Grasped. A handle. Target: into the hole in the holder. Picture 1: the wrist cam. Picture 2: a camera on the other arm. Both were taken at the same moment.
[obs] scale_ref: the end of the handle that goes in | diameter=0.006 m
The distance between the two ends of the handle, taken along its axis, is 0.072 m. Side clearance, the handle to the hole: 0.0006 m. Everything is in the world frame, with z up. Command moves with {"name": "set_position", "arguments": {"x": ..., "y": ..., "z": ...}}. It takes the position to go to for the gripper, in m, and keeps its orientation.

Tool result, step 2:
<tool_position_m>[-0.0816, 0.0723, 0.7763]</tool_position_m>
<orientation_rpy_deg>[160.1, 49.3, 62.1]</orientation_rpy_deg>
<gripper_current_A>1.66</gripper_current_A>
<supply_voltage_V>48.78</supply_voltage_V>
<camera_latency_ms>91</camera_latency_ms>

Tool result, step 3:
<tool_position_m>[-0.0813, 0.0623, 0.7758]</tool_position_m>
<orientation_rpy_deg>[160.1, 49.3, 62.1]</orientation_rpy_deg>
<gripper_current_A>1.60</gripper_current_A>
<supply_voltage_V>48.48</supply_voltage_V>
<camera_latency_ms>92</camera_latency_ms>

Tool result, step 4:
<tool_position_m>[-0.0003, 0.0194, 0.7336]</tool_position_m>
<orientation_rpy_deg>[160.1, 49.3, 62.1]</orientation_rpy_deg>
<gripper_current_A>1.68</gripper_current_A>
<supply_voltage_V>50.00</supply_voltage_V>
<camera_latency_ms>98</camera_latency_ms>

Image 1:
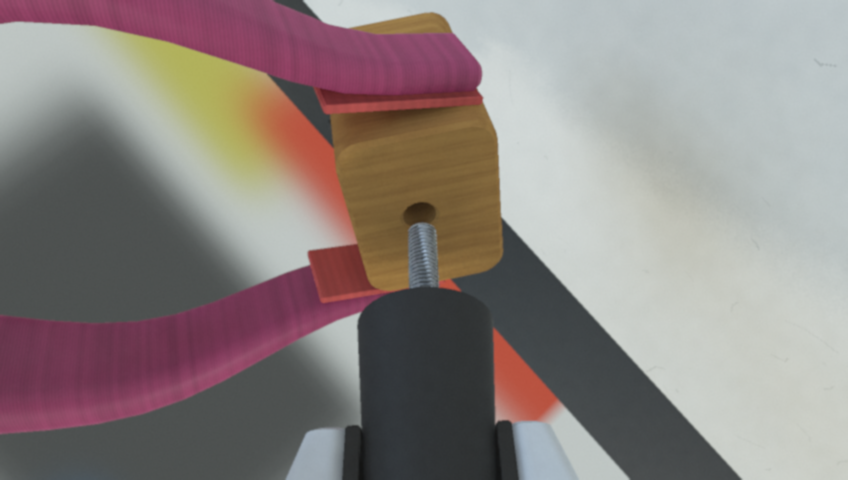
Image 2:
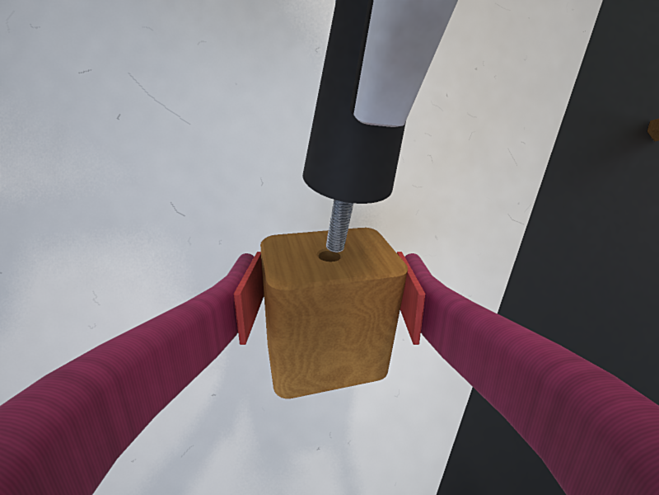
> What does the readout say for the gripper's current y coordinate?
0.0194
